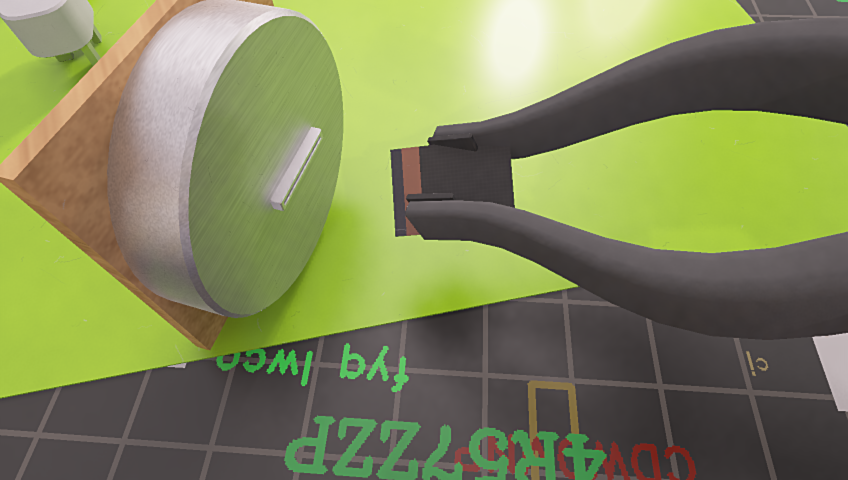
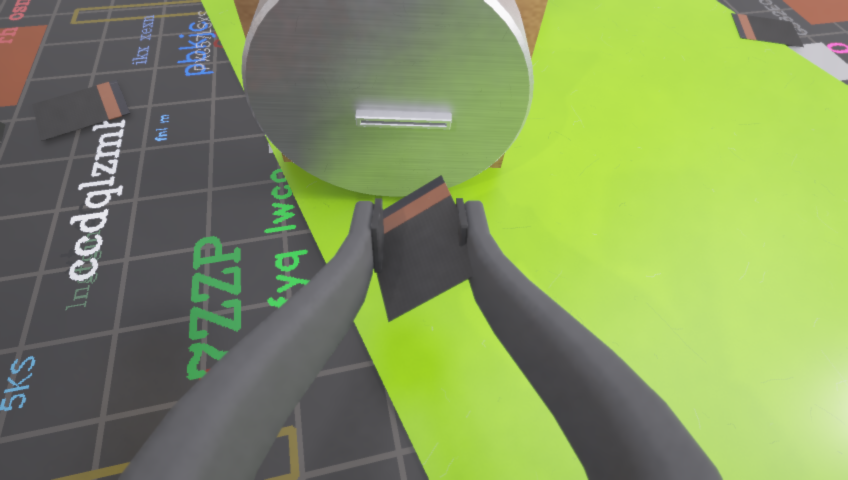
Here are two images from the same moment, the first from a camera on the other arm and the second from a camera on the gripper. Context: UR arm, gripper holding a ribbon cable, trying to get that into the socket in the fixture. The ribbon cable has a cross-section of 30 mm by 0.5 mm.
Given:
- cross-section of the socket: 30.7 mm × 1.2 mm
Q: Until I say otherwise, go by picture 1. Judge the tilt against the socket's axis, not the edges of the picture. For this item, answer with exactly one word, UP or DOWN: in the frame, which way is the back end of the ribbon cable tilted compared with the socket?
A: UP
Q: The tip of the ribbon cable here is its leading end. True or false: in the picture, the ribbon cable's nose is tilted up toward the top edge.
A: False
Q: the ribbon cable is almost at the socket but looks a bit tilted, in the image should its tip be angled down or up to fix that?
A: its tip should be angled up.
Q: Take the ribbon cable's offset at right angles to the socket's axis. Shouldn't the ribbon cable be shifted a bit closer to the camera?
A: Yes
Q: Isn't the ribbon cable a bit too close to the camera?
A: No
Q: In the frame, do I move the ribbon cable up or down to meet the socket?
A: up
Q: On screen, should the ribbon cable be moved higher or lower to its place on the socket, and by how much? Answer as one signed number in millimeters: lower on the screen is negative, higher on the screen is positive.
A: +1 mm
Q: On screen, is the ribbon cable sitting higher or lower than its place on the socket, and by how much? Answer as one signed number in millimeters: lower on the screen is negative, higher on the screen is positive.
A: -1 mm
